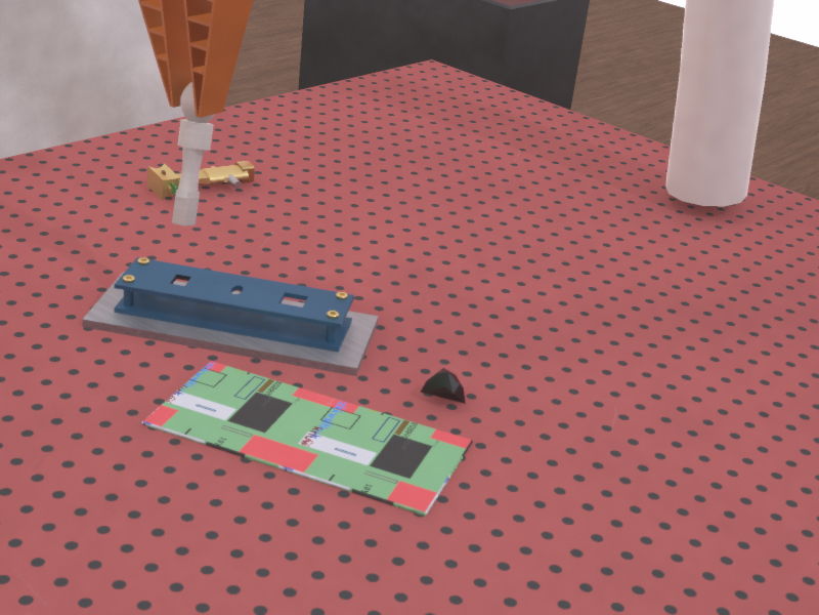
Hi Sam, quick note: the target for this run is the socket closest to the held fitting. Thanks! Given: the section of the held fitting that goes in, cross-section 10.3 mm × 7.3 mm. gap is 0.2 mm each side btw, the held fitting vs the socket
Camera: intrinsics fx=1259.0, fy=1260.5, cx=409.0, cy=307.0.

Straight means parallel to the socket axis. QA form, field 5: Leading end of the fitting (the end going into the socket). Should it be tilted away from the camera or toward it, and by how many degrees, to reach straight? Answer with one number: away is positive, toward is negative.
16.4°
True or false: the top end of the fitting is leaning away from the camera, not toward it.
True
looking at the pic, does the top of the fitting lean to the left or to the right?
right
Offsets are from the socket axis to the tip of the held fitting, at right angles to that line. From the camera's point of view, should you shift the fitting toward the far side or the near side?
The near side
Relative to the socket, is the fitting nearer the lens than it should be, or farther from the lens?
Farther
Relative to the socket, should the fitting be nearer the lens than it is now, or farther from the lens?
Nearer
